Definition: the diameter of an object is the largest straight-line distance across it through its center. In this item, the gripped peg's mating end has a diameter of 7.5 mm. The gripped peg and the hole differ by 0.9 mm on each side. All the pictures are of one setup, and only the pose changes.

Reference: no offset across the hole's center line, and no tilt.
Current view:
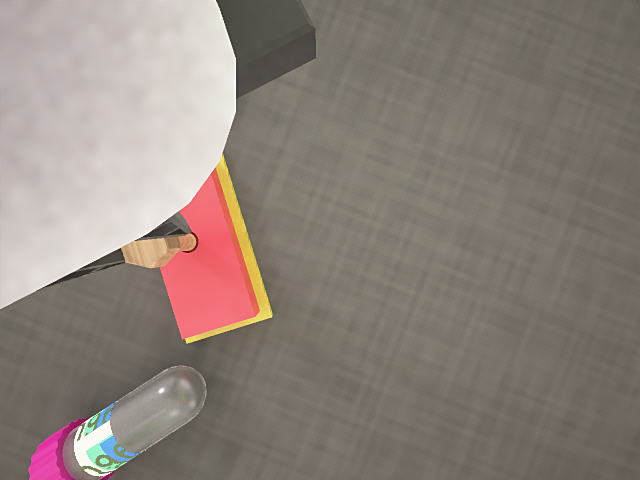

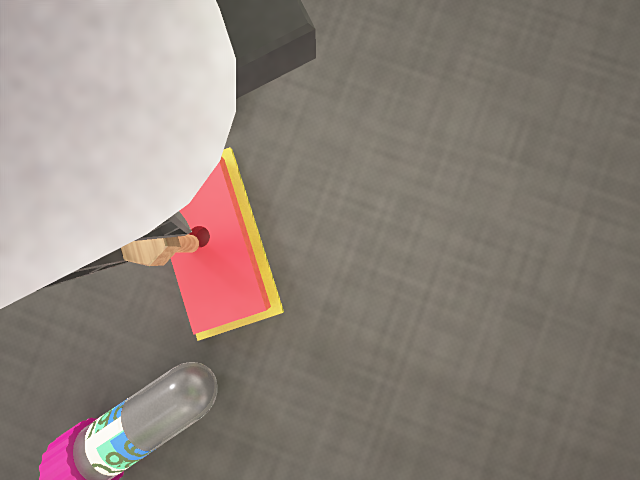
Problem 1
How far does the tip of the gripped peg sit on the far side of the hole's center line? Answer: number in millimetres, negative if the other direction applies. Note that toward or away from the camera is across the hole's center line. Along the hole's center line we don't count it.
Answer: +2.4

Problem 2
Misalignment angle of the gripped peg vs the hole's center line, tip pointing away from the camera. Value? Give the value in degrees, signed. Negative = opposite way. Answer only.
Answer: -1

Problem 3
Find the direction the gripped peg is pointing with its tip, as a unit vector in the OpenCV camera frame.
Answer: [0.05, 0.04, 1.00]

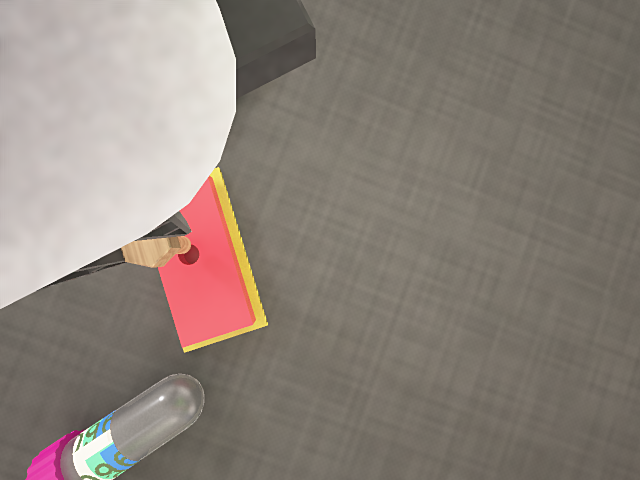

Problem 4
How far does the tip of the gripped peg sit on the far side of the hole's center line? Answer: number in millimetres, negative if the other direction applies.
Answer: +0.4

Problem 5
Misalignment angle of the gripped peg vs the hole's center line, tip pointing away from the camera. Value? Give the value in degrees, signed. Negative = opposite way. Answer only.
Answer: 0

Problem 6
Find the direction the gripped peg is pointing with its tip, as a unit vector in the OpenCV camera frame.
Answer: [-0.08, 0.04, 1.00]

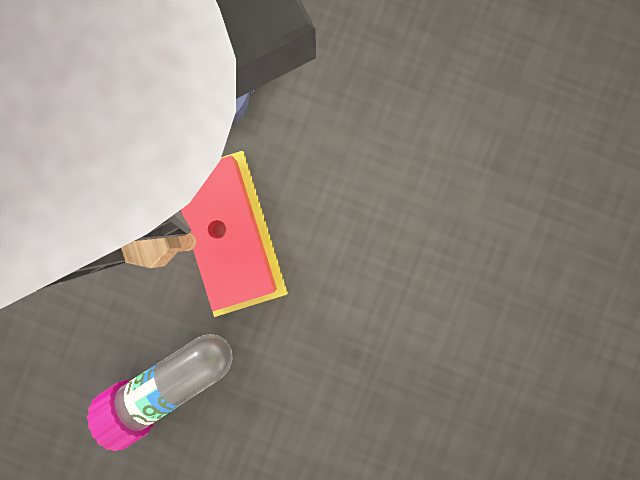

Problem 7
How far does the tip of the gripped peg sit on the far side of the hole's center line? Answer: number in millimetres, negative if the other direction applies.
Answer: +4.0

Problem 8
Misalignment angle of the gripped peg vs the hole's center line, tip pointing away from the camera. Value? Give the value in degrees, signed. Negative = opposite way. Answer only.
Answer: 0

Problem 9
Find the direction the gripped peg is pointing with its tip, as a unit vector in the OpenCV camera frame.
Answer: [0.00, 0.00, 1.00]

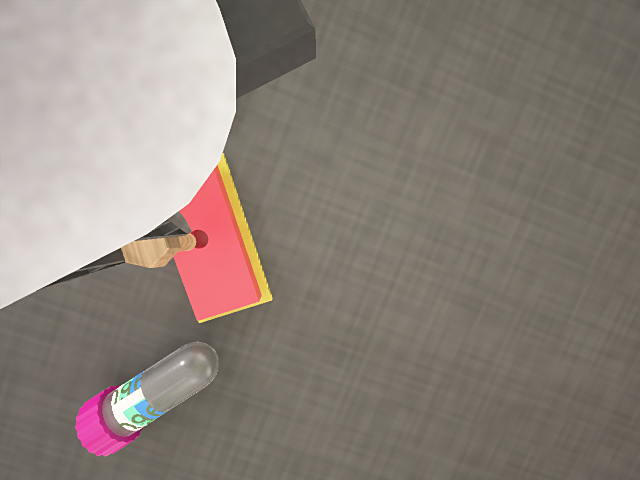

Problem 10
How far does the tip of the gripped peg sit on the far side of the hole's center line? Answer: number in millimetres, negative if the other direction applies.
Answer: -2.3

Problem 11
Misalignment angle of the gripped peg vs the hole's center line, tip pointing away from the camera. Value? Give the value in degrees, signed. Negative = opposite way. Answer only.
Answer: -1

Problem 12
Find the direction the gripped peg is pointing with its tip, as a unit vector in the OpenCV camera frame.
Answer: [0.00, 0.00, 1.00]
